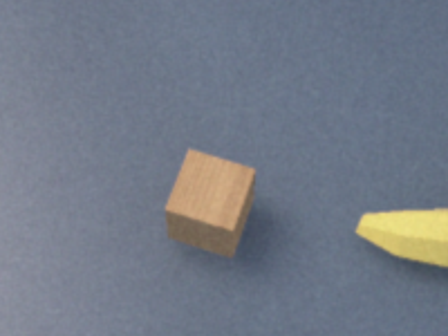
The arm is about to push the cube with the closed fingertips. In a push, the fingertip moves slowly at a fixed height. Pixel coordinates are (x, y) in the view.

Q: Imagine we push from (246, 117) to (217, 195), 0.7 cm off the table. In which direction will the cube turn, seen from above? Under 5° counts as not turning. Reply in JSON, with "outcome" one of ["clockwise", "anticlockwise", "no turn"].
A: {"outcome": "no turn"}
